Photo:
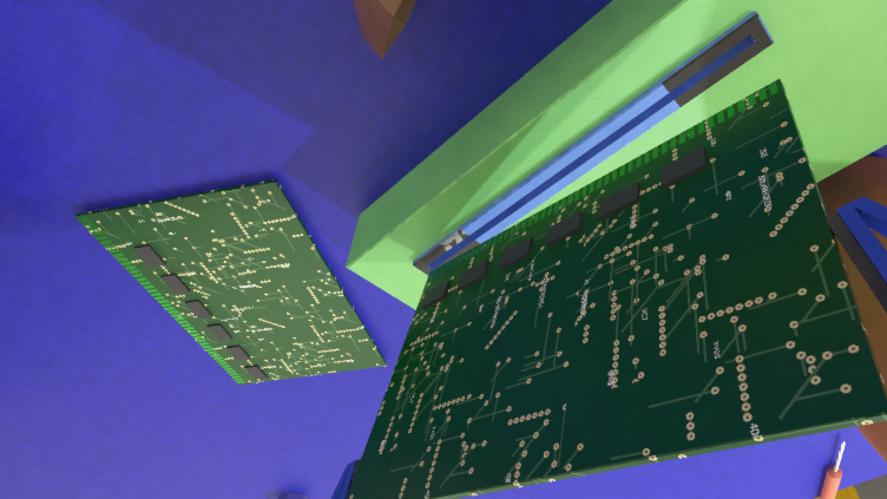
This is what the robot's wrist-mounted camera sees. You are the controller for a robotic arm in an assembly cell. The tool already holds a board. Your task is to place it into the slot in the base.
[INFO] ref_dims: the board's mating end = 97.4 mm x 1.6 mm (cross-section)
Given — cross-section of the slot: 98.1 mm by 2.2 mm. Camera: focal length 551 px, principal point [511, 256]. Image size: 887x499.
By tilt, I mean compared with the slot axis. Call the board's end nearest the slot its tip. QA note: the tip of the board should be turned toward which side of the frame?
Left

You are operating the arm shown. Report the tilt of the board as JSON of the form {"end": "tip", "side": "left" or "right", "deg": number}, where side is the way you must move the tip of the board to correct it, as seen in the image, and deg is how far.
{"end": "tip", "side": "left", "deg": 11.2}
